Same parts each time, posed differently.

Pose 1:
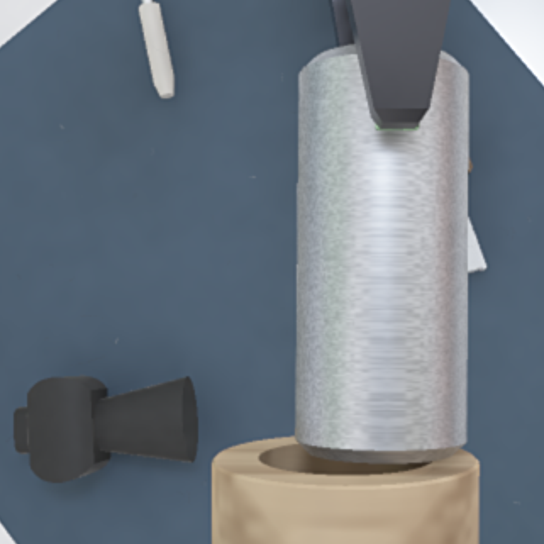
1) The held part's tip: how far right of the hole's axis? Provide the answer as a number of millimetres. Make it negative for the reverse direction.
+5.1

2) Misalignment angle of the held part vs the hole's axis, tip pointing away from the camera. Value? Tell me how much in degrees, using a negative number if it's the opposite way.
-3

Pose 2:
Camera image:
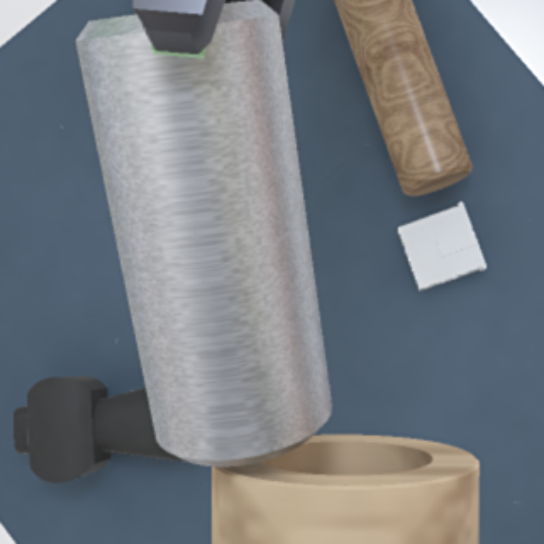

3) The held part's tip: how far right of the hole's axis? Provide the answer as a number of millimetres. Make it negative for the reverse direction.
-14.3

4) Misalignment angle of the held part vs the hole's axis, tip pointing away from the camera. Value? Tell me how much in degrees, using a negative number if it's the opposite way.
+16

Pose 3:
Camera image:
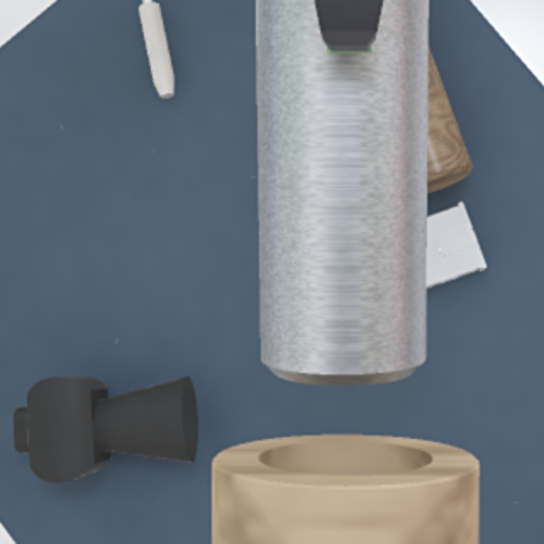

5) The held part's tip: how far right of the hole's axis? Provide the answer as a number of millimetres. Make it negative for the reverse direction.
-0.4

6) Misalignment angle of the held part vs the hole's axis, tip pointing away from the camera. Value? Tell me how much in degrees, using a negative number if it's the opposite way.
+6

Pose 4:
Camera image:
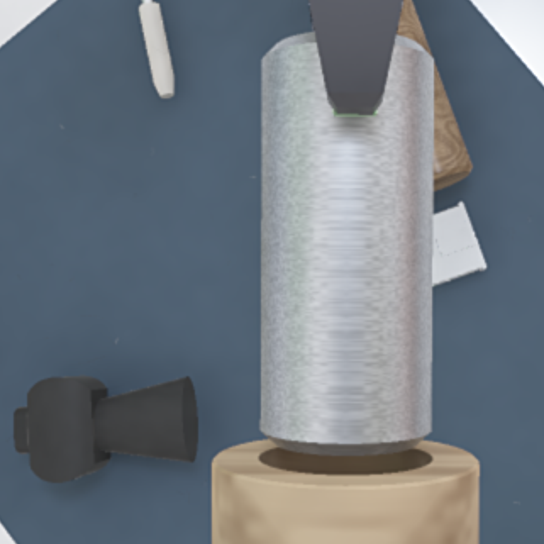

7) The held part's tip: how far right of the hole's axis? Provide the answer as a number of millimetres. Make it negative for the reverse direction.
0.0

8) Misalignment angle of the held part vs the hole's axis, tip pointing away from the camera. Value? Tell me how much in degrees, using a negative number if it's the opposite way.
0

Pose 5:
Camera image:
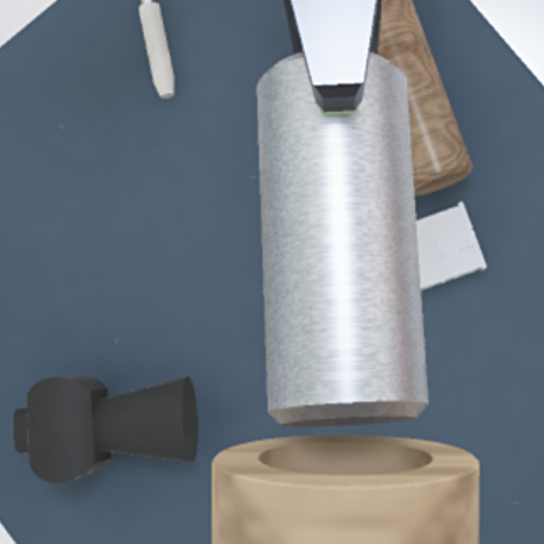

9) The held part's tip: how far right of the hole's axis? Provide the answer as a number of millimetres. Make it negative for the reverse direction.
+0.5

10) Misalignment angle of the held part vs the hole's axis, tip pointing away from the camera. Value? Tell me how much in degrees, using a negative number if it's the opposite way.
-12

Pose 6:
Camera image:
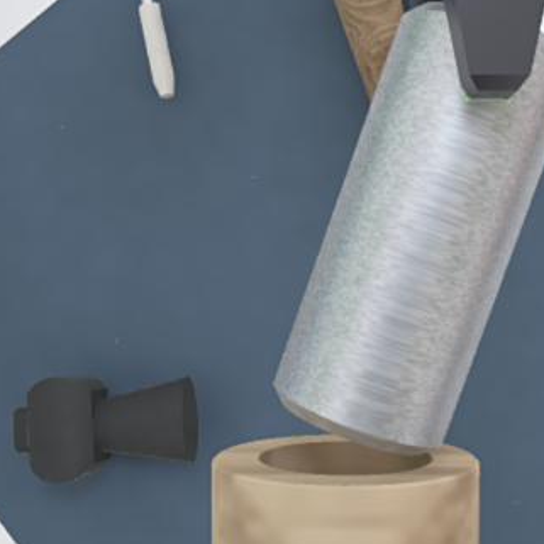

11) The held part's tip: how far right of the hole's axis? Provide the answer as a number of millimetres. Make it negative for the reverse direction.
+1.0

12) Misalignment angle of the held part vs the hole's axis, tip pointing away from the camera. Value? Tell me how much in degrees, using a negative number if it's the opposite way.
+3

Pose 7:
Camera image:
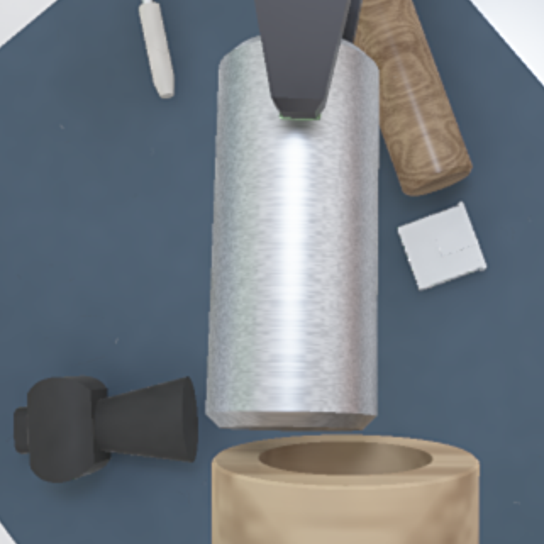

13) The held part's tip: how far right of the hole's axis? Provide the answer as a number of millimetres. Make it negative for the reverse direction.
-8.0

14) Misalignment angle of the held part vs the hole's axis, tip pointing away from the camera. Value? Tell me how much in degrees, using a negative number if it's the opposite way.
-11

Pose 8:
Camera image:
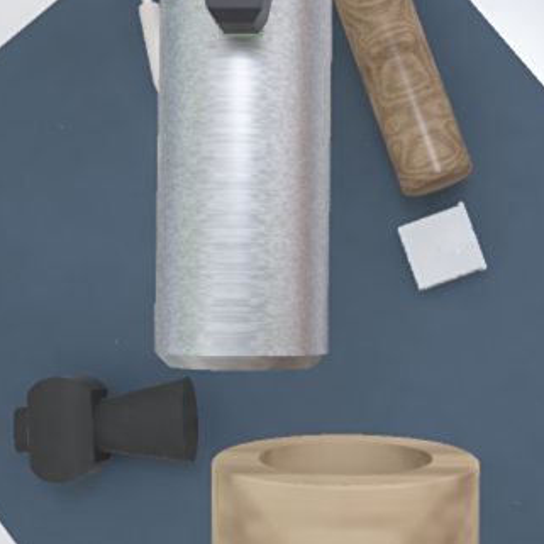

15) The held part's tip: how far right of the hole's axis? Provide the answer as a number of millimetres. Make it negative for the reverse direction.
-15.2

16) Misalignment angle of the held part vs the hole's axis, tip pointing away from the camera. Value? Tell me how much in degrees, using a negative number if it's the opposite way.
-2
